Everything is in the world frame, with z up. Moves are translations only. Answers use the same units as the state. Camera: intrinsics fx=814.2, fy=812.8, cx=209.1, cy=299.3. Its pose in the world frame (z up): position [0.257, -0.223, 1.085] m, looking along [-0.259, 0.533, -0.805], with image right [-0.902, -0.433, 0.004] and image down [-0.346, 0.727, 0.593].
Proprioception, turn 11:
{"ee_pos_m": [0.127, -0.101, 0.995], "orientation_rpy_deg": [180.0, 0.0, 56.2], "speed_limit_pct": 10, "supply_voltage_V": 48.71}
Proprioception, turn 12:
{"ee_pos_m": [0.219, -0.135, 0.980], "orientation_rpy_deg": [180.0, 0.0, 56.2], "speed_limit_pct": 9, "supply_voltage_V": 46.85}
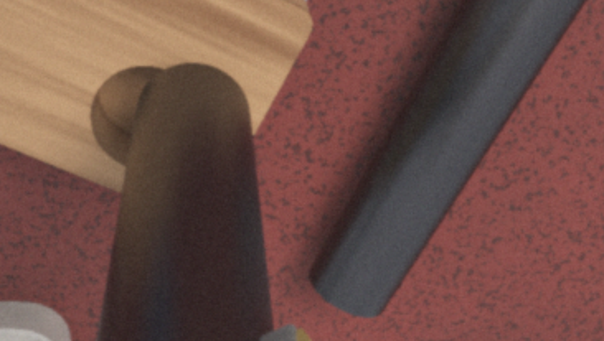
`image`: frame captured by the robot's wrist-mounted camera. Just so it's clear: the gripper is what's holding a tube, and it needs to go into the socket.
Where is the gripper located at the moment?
[0.219, -0.135, 0.980]

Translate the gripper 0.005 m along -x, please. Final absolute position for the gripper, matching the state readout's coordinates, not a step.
[0.214, -0.135, 0.980]

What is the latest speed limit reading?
9%

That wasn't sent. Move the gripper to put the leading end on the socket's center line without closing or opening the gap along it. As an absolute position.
[0.230, -0.125, 0.980]

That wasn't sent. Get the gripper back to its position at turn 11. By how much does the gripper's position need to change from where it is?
[-0.092, 0.034, 0.015]
